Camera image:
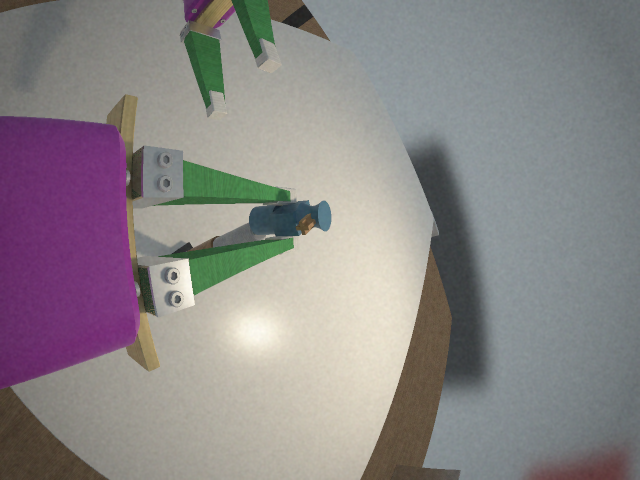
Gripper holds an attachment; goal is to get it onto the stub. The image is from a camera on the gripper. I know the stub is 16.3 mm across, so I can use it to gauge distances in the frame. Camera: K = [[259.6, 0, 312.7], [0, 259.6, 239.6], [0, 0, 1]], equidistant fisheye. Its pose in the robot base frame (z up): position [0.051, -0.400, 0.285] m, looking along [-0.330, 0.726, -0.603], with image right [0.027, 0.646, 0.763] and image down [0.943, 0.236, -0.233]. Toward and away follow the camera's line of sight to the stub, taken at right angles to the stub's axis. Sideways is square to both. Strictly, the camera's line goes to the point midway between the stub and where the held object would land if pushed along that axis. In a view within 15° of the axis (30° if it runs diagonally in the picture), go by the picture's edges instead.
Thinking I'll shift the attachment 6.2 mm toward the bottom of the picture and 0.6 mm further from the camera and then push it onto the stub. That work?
No. Tilt the attachment's back end 15 deg toward the top of the picture and 6 deg nearer to the camera, pivoting on its leading end. Then make that move, and push it straight on.

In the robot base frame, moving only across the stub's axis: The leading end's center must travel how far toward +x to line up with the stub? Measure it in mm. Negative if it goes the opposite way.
4.8

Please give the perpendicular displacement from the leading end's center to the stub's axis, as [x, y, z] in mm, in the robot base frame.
[4.8, 3.9, 0.0]

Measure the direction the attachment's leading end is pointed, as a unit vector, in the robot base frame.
[-0.16, -0.22, -0.96]

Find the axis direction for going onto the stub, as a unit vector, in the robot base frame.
[0.00, 0.00, -1.00]
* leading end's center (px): (258, 220)
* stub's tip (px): (259, 229)
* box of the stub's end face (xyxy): [251, 220, 266, 238]
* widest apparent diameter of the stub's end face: 19 px
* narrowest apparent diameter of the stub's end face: 14 px
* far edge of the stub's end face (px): (265, 226)
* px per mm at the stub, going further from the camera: 1.0
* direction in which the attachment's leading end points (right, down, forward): [-0.88, 0.02, 0.47]
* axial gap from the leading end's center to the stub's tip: 2.9 mm
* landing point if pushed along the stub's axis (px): (255, 221)
